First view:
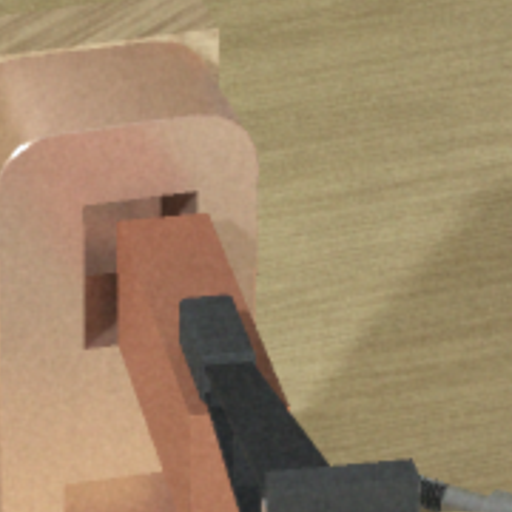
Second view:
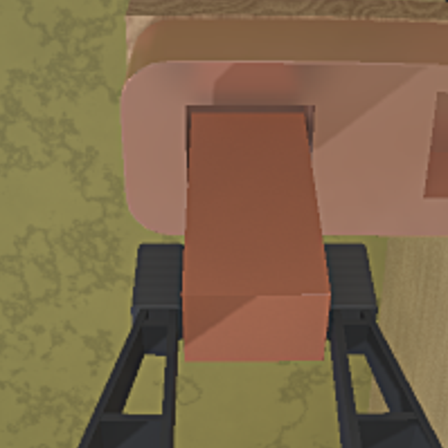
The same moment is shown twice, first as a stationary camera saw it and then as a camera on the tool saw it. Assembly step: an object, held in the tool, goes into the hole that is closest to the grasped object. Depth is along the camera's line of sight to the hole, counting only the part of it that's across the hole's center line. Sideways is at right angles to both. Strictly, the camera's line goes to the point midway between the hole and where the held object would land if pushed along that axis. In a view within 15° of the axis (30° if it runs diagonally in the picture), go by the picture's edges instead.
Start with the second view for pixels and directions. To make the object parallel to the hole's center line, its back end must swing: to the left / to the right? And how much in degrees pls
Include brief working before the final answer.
Tip at (247, 142)
50 mm back along its center line: (253, 274)
If it were straight, that would be at (253, 261)
The difference has a component of 0.8 px to the left
At about 5.06 px/mm, that's 0.8 / 5.06 = 0.2 mm
Its back end leans asin(0.2 / 50) = 0° that way
So: 0°
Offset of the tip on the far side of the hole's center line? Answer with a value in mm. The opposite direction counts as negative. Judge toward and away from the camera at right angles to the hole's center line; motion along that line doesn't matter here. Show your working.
The second view: tip at (247, 142), hole at (249, 144)
The first view: tip at (162, 278), hole at (140, 271)
Let g be the gap along the axis, d the offset away from the second view's camera, and s the offset to the right in the second view
s ≈ -0.5 mm
In the second view it looks -0.5 mm out along the axis: 0.47 g + 0.88 d = -0.5
In the first view it looks 3.0 mm out along the axis: 0.57 g - 0.27 d + 0.78 s = 3.0
Solving: g = 4.5 mm, d = -3.0 mm
So: -3.0
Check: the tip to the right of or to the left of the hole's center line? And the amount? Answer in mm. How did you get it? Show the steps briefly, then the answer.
Tip at (247, 142), hole at (249, 144)
Gap along the axis ≈ 4.6 mm
Pushed straight in, it lands at (246, 134)
Its miss has a component of 2.1 px to the left
Scale that way ≈ 4.02 px/mm
Offset = 2.1 / 4.02 = 0.5 mm
So: Left, 0.5 mm
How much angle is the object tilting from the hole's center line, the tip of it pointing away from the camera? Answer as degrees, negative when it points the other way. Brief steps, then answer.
If it were straight, the object would be seen about 28° from end-on
It's seen about 32° from end-on
Its back end leans 32 - 28 = 4° further from the camera, so its tip points nearer to the camera
So: -4
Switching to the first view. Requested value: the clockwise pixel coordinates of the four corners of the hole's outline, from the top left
(83, 205), (197, 190), (196, 334), (84, 349)
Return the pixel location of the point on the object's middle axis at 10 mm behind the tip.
(173, 306)
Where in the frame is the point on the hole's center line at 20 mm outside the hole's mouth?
(169, 326)
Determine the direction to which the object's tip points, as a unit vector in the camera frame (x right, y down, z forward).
[-0.07, -0.46, 0.89]
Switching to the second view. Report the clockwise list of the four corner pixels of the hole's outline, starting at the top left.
(185, 105), (314, 105), (310, 182), (187, 182)
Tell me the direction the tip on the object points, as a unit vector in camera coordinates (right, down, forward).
[0.00, -0.63, 0.78]
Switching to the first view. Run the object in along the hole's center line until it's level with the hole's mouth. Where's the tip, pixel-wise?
(155, 265)
